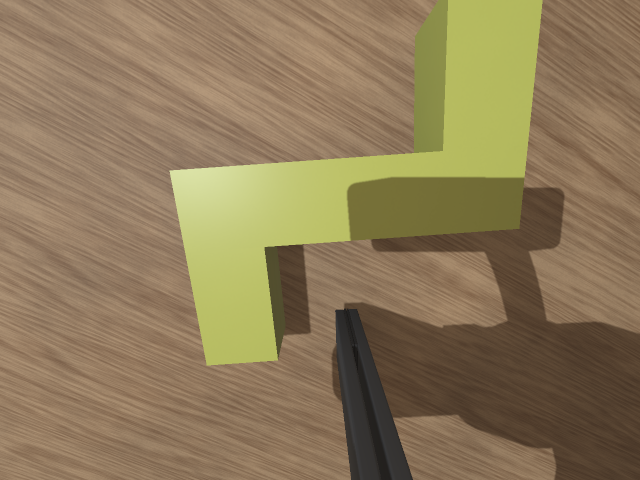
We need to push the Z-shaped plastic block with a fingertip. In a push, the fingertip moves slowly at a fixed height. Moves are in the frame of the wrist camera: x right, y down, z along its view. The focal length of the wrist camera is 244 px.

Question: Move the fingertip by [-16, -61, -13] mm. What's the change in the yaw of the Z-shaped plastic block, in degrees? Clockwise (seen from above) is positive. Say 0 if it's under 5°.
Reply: 17

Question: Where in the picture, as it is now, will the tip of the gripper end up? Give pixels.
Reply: [307, 182]

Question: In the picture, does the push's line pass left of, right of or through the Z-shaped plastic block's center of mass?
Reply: Left of it
